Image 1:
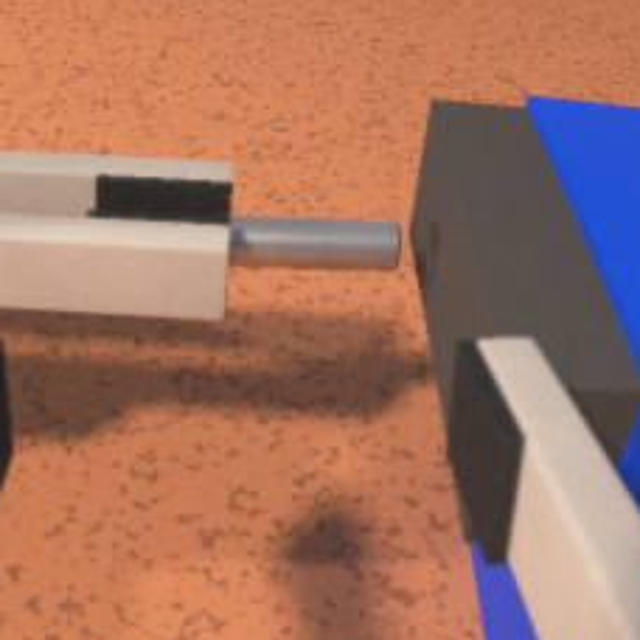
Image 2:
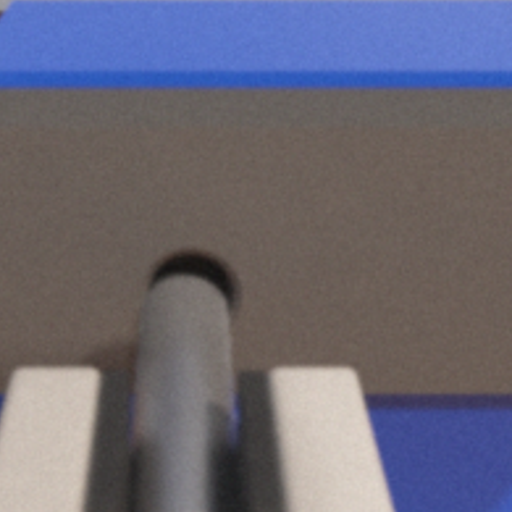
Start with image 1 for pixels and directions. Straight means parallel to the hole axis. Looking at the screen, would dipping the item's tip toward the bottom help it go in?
Yes
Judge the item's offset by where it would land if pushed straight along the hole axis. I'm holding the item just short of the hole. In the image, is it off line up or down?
up
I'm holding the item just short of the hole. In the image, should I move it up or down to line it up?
down
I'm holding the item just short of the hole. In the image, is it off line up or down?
up
